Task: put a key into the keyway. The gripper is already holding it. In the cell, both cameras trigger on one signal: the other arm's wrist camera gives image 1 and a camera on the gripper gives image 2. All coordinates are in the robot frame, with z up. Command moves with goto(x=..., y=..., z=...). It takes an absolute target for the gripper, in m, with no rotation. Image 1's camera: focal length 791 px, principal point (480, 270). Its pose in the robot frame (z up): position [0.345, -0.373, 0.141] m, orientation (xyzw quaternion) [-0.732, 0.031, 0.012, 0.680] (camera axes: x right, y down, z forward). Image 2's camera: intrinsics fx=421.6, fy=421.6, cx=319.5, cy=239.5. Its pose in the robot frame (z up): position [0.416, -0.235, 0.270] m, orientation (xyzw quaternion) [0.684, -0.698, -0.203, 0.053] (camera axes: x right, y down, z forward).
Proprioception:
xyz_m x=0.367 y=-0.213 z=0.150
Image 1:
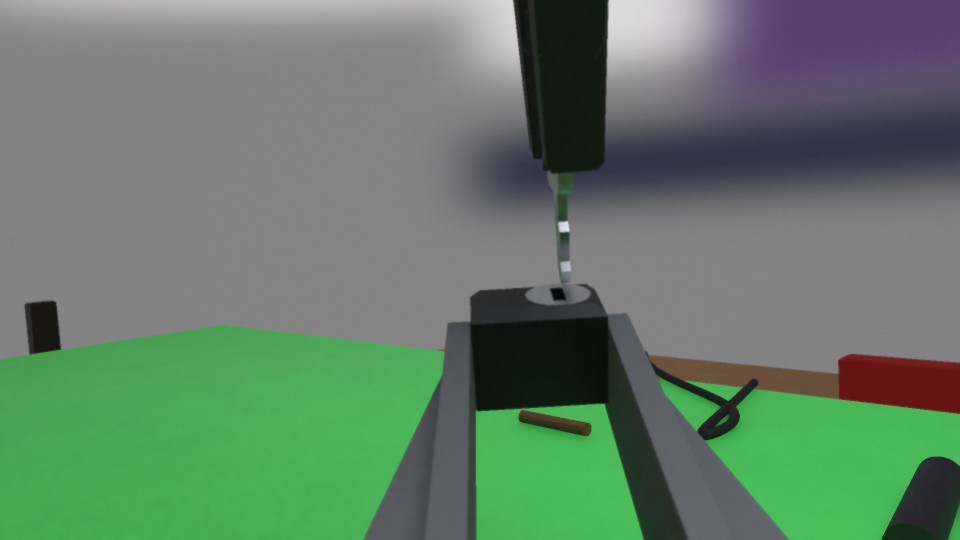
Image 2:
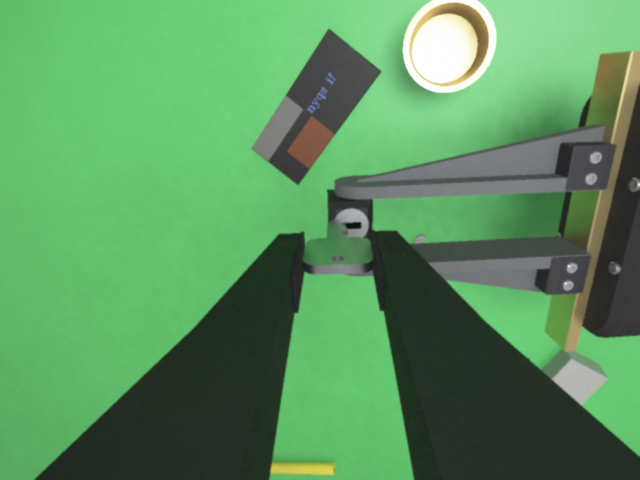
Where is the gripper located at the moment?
x=0.367 y=-0.213 z=0.150
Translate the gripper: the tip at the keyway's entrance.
goto(x=0.365, y=-0.218, z=0.148)
